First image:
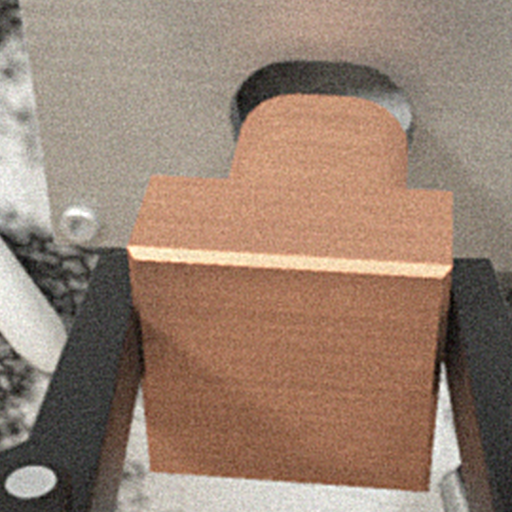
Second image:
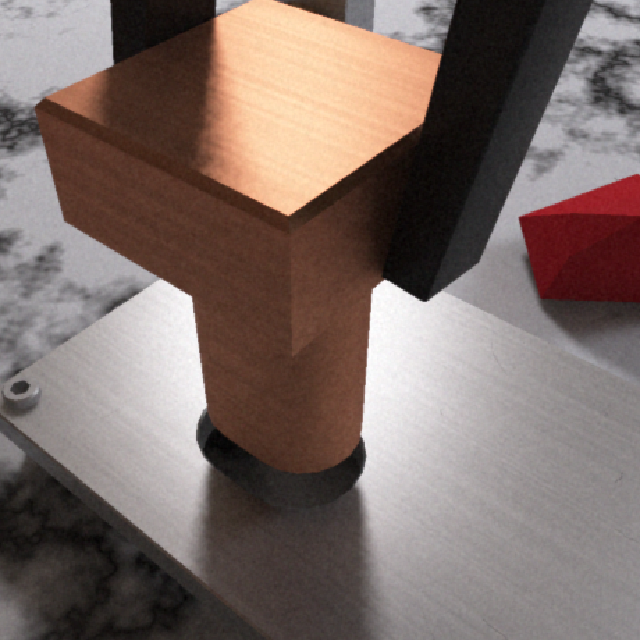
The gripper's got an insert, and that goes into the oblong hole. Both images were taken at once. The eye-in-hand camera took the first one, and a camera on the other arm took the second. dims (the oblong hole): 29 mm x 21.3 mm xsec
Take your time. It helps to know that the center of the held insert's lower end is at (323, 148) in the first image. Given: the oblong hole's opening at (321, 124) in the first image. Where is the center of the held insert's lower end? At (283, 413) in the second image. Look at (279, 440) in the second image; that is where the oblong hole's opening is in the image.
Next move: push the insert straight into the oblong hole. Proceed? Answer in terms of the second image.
Yes. It's lined up and straight, so guide it straight in.

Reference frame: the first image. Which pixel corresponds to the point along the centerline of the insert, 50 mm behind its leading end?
(291, 359)

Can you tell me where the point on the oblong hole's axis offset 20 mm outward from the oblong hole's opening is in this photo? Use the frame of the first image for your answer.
(310, 192)

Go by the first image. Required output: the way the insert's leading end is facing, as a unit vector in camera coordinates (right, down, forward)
[0.10, -0.63, 0.77]

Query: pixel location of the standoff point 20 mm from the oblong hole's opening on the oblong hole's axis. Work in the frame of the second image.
(277, 354)

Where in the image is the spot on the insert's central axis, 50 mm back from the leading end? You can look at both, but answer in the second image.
(273, 121)

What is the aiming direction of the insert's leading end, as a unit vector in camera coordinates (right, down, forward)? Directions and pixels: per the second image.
[0.03, 0.69, 0.72]

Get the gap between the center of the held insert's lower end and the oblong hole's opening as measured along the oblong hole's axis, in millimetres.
7.5 mm

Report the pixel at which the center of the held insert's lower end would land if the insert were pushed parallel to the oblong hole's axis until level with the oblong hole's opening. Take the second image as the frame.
(284, 443)

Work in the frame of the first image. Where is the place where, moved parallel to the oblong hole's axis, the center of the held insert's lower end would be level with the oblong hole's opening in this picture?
(326, 124)

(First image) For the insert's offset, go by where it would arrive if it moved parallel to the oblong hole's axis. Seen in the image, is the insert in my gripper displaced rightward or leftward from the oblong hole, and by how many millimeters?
Rightward, 0.9 mm

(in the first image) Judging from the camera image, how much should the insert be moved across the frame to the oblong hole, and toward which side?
0.9 mm toward the left
